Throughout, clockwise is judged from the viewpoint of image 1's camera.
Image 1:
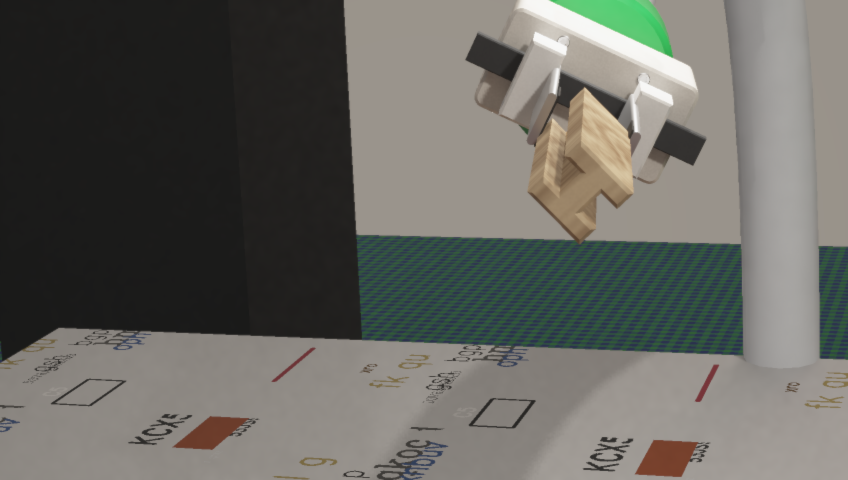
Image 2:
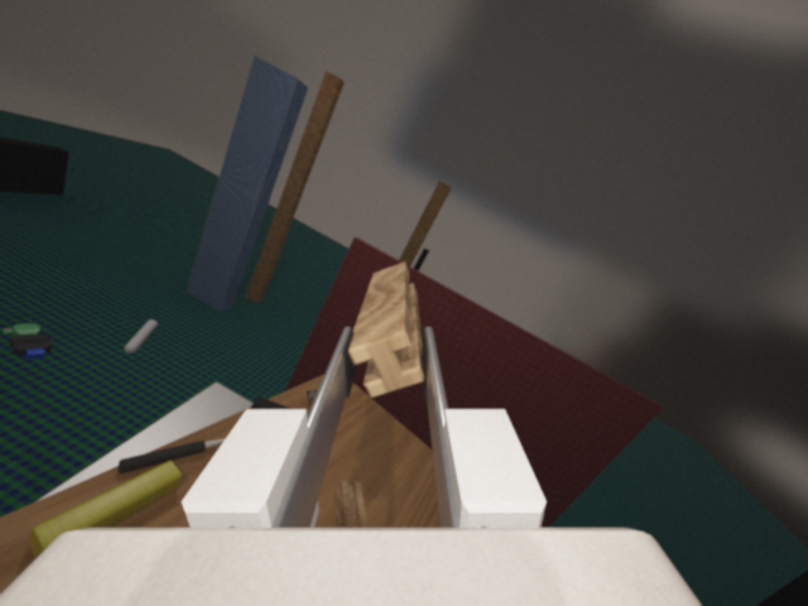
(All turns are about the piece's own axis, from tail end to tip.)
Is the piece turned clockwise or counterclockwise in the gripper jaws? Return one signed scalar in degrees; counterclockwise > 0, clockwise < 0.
-21
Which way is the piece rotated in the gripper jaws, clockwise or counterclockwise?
clockwise
